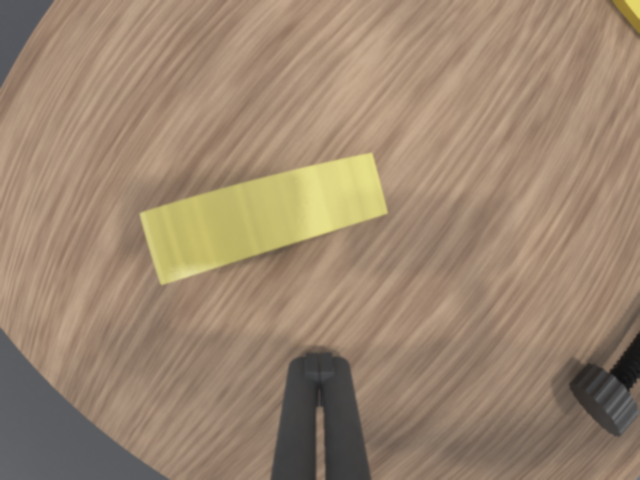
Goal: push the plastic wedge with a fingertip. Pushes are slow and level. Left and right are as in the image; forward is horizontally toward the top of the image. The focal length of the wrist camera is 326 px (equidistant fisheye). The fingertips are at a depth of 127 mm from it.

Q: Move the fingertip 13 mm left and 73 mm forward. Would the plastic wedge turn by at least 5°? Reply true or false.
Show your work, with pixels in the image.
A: The push goes from [319, 368] to [283, 186].
In the image, it goes mostly up.
The center of mass is at [246, 219].
The push's line passes right of the center of mass.
Pushing up, right of the center of mass, turns it counterclockwise.
Answer: true

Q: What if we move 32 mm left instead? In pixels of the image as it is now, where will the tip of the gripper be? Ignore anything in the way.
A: [243, 366]

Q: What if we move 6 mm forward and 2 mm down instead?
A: [319, 353]
